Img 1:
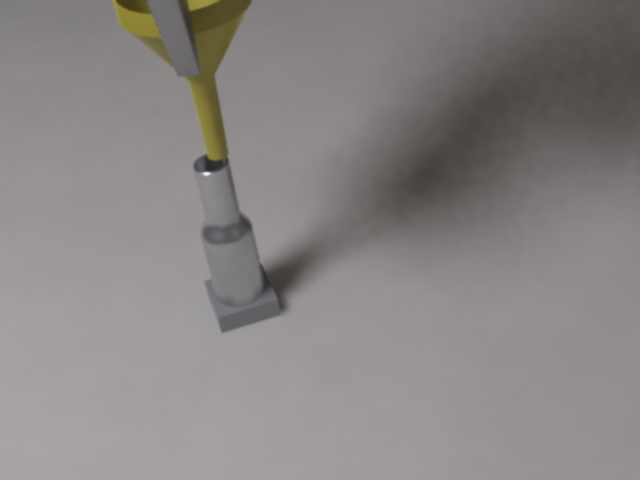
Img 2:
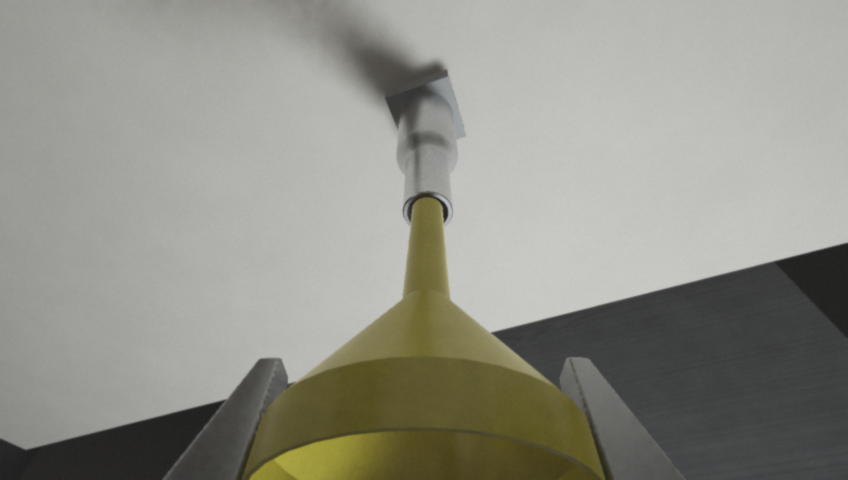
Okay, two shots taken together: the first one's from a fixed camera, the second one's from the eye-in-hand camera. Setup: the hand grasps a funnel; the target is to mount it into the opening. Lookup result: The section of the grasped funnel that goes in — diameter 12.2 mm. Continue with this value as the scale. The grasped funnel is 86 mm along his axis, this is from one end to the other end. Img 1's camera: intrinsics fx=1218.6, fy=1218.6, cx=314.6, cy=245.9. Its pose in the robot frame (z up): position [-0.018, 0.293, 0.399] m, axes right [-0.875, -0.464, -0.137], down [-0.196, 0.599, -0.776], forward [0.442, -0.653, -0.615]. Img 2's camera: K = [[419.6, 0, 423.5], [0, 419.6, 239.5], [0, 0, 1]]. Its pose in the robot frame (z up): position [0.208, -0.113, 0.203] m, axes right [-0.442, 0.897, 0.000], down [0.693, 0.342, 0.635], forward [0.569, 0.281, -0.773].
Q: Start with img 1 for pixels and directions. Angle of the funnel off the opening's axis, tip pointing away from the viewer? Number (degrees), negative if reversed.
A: -1

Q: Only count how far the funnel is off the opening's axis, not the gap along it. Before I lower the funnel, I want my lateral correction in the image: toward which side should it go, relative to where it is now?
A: The left.

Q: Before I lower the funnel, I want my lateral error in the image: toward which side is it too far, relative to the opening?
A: The right.

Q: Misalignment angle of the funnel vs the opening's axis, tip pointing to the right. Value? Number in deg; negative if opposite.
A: 0

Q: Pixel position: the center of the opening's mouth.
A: [210, 162]

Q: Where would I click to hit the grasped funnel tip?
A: [218, 154]

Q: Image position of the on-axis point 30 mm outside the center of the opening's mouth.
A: [198, 108]

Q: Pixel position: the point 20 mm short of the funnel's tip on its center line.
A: [210, 117]

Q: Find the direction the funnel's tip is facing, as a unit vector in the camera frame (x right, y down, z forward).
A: [0.13, 0.78, 0.61]

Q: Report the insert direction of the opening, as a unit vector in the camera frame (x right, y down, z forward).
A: [0.14, 0.78, 0.62]

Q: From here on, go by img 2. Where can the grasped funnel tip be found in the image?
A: [427, 209]

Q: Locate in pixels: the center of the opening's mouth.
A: [427, 213]

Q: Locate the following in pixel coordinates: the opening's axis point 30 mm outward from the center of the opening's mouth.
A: [428, 275]

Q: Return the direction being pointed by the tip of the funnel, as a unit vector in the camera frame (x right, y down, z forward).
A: [0.01, -0.63, 0.78]

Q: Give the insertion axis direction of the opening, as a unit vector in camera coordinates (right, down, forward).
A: [0.00, -0.63, 0.77]

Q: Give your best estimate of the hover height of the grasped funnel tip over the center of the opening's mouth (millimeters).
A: 4.1

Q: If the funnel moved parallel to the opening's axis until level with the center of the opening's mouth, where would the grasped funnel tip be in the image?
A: [427, 202]

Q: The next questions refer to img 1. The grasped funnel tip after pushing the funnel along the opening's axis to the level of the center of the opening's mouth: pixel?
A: [219, 161]

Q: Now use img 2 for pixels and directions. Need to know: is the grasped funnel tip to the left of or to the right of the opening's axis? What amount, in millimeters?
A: 0.1 mm left
